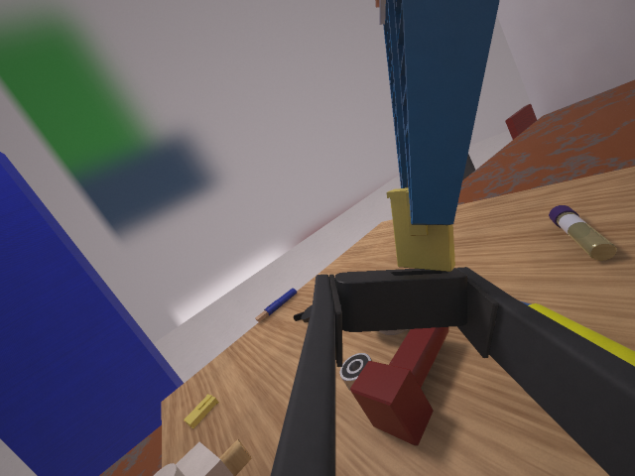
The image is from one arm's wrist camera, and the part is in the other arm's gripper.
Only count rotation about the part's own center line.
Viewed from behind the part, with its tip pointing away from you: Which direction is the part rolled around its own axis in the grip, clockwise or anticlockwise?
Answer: Clockwise
